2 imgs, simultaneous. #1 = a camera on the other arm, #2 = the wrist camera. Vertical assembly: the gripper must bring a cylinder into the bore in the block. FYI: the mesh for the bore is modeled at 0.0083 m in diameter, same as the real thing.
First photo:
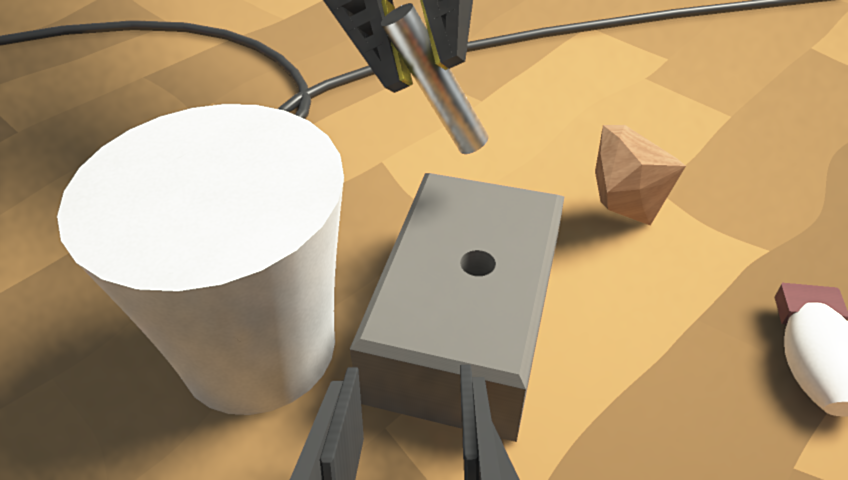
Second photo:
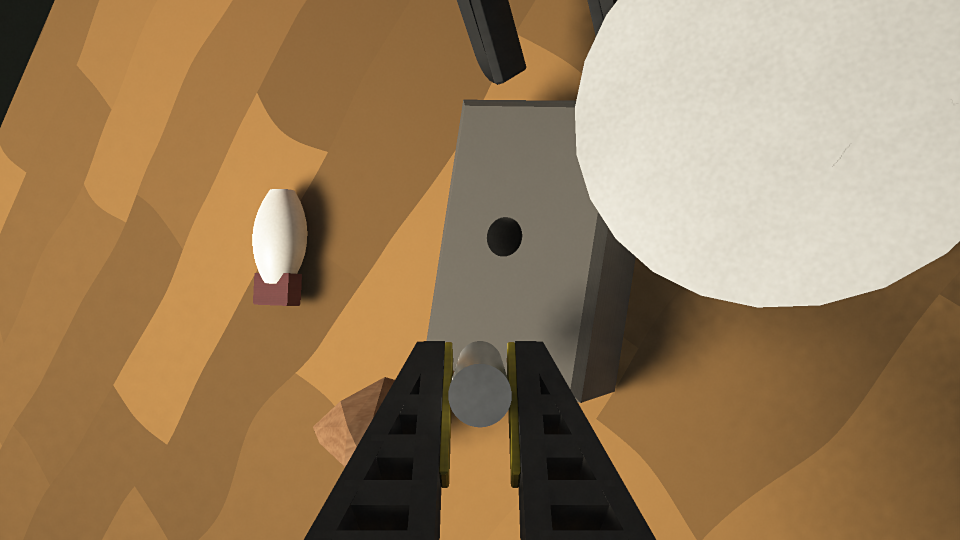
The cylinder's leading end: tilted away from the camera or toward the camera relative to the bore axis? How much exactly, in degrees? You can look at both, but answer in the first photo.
Toward, 3°
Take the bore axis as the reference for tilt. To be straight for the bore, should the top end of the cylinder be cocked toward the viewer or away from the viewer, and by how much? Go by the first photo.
Toward the viewer, 3°
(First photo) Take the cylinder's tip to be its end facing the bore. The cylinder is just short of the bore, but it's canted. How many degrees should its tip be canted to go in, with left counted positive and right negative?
+29°
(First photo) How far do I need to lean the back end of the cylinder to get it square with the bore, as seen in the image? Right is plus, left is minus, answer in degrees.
29°
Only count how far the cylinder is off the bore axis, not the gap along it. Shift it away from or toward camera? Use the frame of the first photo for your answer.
Toward
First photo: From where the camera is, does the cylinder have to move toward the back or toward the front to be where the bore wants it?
front
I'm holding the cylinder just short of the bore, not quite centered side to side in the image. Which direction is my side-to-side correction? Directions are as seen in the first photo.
Rightward.
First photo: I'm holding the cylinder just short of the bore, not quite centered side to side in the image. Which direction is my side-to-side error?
Leftward.
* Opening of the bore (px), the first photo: [478, 263]
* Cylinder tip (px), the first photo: [473, 143]
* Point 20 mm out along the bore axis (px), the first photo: [481, 199]
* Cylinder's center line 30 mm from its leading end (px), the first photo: [411, 39]
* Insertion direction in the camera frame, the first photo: [0.02, 0.70, 0.72]
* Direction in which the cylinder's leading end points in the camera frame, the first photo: [0.49, 0.67, 0.56]
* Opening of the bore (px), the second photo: [504, 236]
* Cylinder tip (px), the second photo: [480, 362]
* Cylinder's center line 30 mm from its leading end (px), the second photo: [480, 387]
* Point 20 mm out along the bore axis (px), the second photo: [454, 224]
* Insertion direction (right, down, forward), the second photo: [0.48, 0.06, 0.87]
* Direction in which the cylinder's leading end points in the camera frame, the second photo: [0.00, 0.03, 1.00]
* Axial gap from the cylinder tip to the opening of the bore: 15.4 mm
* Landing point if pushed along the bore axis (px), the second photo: [516, 358]
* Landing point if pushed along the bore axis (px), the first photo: [471, 190]
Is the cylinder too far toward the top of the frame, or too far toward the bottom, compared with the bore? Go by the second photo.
Too far toward the bottom
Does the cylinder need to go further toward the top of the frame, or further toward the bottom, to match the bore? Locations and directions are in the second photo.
Further toward the top
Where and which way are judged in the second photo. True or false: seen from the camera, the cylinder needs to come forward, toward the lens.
False
